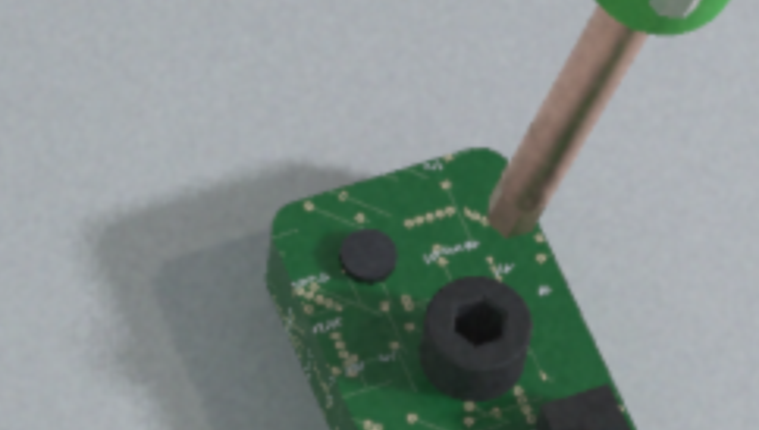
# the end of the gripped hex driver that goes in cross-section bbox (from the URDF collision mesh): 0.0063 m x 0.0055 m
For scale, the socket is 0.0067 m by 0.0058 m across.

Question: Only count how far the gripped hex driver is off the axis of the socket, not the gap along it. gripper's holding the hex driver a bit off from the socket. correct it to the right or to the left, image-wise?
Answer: to the left
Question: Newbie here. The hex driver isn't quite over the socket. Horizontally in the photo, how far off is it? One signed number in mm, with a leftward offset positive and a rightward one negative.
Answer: -1.1 mm
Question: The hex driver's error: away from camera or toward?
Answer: Toward the camera.
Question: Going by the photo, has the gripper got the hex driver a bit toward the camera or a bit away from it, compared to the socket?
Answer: A bit toward the camera, 1.2 mm.
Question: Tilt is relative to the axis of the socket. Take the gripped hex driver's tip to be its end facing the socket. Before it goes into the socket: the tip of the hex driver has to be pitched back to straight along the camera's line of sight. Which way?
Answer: Toward the lens
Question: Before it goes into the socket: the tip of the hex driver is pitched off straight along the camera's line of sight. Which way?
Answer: Away from the lens
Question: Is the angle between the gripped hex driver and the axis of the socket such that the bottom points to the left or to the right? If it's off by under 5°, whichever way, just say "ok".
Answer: left
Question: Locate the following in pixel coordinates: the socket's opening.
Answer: [479, 321]
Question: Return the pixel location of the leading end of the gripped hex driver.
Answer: [510, 214]
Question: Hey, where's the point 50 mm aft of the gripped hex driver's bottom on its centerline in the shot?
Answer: [602, 55]
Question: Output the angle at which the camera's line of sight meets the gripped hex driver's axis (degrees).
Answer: 23°
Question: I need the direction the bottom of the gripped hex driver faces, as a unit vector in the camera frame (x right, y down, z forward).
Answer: [-0.17, 0.26, 0.95]
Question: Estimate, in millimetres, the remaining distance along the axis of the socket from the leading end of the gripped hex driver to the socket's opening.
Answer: 27.6 mm
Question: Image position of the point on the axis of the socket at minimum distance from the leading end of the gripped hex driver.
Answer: [503, 204]
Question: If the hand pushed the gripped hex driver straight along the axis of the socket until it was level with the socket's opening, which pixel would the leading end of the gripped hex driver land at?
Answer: [486, 331]
